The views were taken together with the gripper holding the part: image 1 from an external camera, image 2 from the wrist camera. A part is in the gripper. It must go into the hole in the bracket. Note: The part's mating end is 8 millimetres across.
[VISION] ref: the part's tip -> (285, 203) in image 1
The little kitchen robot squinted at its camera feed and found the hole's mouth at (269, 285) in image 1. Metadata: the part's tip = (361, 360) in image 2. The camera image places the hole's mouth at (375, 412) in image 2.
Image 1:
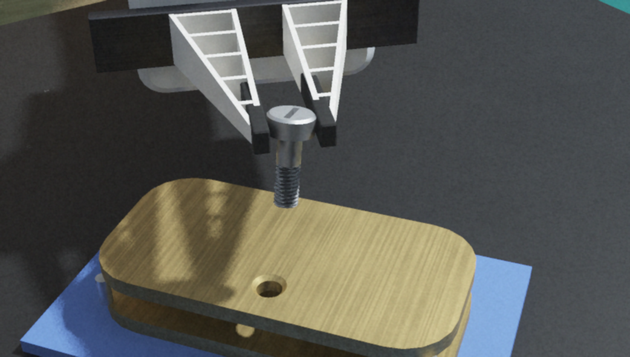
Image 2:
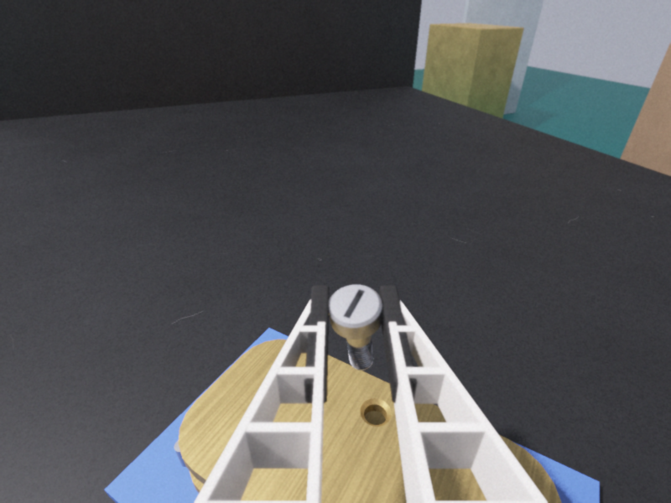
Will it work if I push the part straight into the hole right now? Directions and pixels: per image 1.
Not yet. Swing the part's tail end 5 degrees to the left and 11 degrees nearer to the camera, pivoting on its tip. Shift the part 6.4 mm to the left and 2.5 mm nearer to the camera. Then slide it straight in.
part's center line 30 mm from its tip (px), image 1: (291, 114)
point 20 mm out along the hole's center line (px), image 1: (267, 238)
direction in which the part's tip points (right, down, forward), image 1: [-0.07, 0.92, 0.40]
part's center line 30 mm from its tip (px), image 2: (354, 304)
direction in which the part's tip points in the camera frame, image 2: [0.11, 0.72, 0.69]
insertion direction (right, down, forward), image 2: [0.00, 0.83, 0.56]
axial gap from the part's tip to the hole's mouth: 31.6 mm
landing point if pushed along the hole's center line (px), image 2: (358, 416)
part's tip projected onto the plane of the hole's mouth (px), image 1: (288, 279)

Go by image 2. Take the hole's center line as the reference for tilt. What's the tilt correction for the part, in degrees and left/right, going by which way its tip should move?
5° left

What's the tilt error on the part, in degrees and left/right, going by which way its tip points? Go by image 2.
5° right
